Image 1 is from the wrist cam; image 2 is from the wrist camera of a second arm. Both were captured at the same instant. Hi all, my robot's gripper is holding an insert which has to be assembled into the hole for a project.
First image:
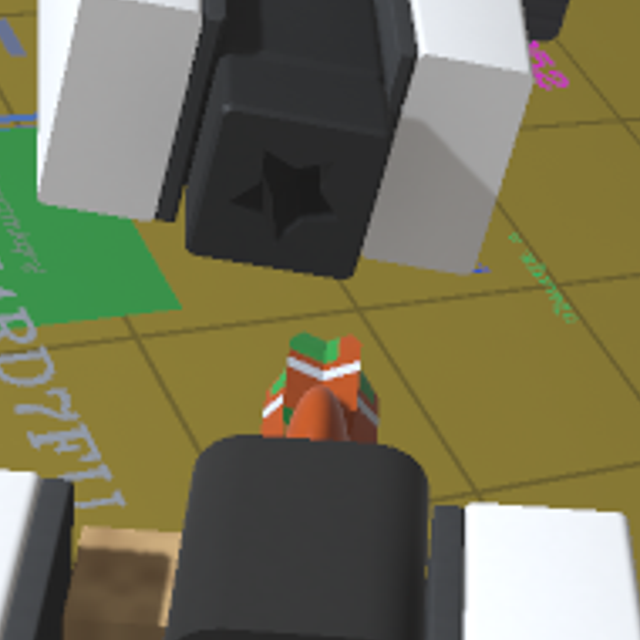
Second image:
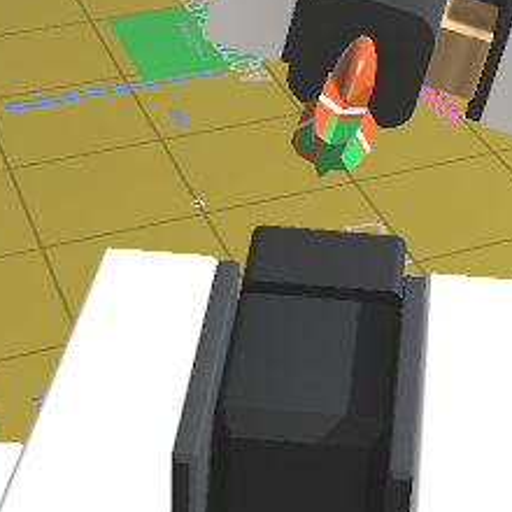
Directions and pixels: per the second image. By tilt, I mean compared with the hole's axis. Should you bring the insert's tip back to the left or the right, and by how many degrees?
The right, 6.3°
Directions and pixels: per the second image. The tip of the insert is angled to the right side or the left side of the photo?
It is angled to the left side.
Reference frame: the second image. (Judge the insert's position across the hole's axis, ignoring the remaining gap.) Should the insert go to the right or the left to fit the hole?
It should go to the right.
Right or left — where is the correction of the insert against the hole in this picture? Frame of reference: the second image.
Right
